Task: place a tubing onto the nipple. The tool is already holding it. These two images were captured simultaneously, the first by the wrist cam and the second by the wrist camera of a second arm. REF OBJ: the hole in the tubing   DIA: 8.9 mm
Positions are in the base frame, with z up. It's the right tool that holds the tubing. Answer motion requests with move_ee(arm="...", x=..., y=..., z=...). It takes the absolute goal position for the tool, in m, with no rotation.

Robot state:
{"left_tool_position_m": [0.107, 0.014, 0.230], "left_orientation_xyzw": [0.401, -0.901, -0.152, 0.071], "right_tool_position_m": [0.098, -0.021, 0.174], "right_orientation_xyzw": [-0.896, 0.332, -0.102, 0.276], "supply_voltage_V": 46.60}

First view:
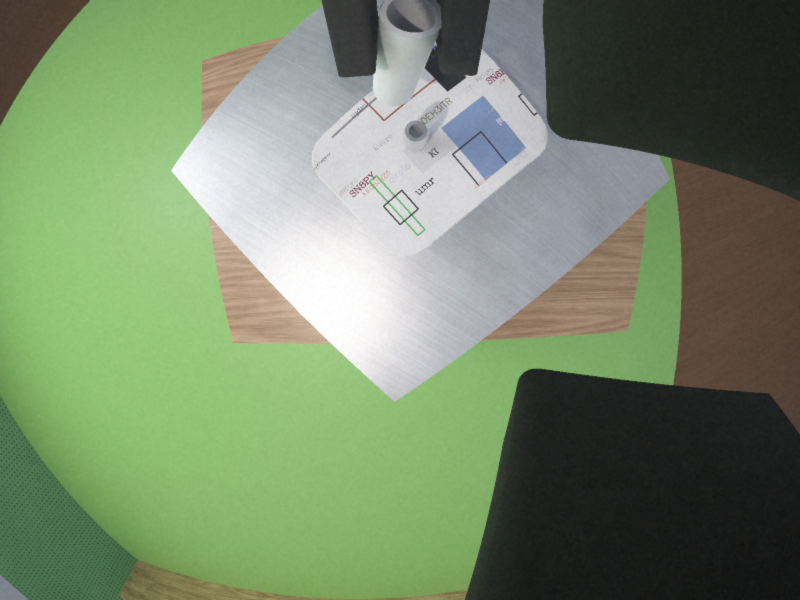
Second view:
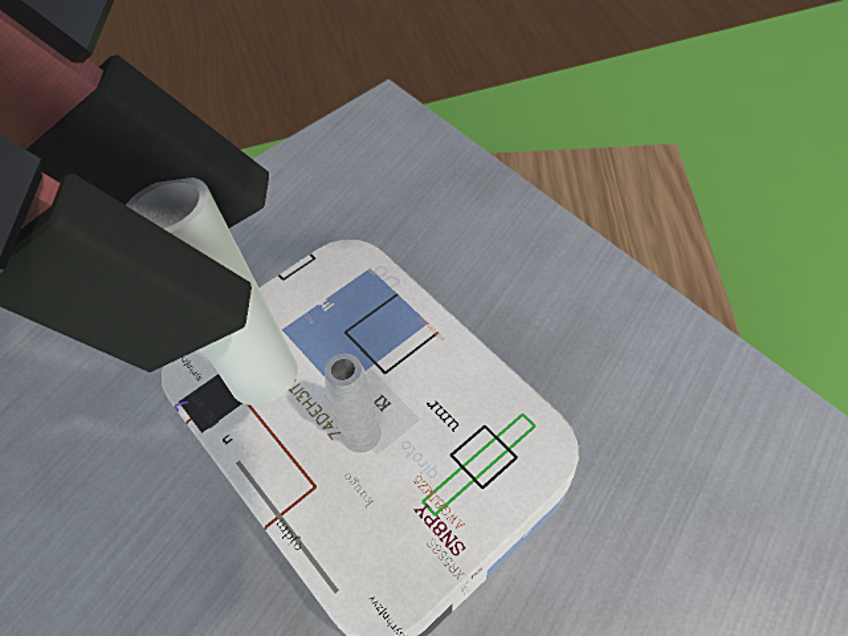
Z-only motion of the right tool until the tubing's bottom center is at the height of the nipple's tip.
move_ee(arm="right", x=0.098, y=-0.021, z=0.165)
